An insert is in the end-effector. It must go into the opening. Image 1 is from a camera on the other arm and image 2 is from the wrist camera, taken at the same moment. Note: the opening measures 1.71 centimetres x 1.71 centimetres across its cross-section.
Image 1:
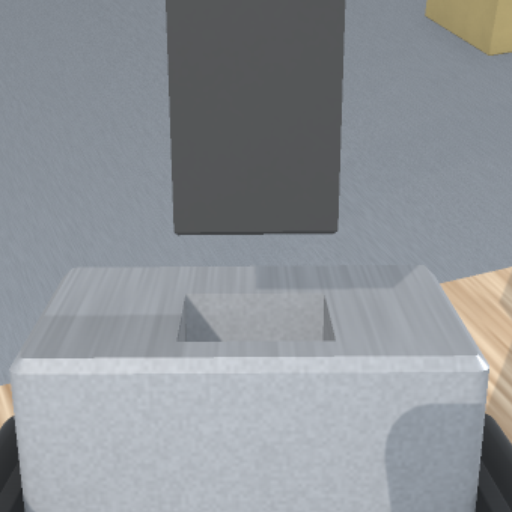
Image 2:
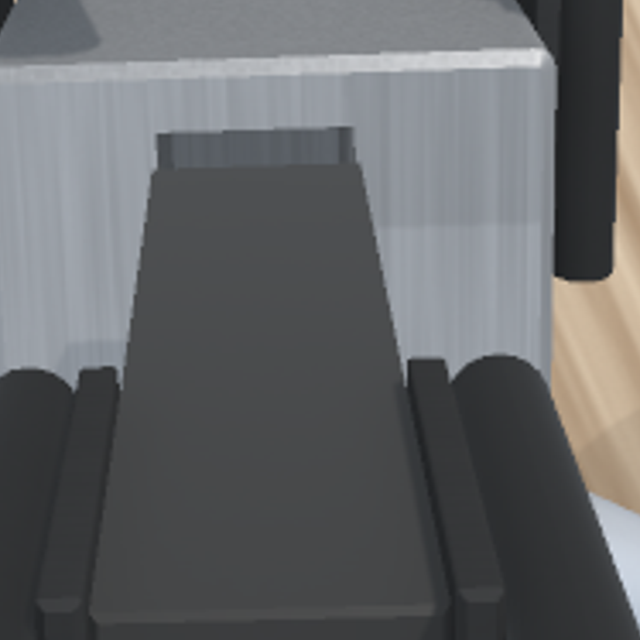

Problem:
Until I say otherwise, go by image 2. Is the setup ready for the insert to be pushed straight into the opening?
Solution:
Yes. It's lined up and straight, so guide it straight in.

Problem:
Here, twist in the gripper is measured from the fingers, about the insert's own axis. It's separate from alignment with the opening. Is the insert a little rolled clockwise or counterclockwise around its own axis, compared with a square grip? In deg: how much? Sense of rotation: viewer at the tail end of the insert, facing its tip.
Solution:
0°
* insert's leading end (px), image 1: [255, 216]
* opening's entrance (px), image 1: [255, 315]
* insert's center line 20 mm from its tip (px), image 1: [254, 22]
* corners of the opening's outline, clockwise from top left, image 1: [185, 294], [324, 292], [335, 340], [176, 341]
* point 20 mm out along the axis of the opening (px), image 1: [254, 137]
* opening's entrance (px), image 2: [257, 225]
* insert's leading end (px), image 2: [259, 264]
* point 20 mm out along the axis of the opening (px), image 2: [259, 295]
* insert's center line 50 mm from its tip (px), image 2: [266, 503]
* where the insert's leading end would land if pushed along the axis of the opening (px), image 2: [257, 225]
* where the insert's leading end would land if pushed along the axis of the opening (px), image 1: [255, 315]
